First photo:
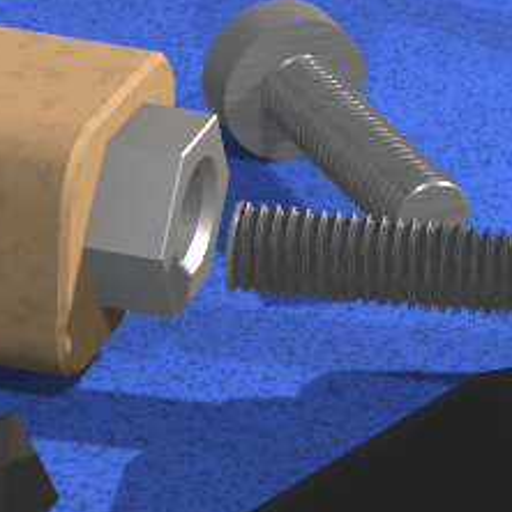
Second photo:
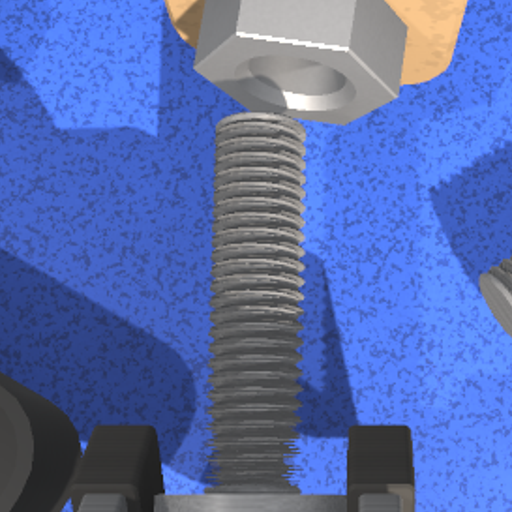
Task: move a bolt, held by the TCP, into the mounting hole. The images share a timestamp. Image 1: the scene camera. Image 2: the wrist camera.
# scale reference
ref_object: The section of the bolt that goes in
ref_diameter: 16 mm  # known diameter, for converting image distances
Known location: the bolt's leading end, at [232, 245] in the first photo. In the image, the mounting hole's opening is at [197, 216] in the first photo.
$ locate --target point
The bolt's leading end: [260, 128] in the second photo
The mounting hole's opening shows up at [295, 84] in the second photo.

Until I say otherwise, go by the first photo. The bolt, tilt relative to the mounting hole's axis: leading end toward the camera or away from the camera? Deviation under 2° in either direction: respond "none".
toward
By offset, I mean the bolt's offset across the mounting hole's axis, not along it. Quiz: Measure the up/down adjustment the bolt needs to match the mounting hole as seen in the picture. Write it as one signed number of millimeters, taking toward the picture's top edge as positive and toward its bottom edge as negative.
+4 mm
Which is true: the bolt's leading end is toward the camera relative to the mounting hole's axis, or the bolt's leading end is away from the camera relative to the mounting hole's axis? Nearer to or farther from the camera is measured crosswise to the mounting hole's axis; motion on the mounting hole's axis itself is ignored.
toward
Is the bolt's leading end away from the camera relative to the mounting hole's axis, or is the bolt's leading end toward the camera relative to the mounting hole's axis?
toward
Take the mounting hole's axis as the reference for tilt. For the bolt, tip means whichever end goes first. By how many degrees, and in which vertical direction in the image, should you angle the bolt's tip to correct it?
4° up
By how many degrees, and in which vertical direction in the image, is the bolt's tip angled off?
4° down
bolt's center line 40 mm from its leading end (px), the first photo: [468, 270]
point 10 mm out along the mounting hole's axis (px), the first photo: [253, 226]
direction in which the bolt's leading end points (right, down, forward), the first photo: [-0.99, -0.10, 0.04]
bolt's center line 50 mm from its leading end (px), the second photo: [254, 420]
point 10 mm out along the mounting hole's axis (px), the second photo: [286, 139]
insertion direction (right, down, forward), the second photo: [0.13, -0.97, 0.19]
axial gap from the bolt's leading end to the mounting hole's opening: 8 mm
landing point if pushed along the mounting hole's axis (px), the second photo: [268, 85]
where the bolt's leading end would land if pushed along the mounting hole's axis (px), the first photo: [187, 237]
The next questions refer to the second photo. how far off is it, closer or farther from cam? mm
farther, 2 mm
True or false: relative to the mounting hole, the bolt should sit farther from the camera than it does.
False
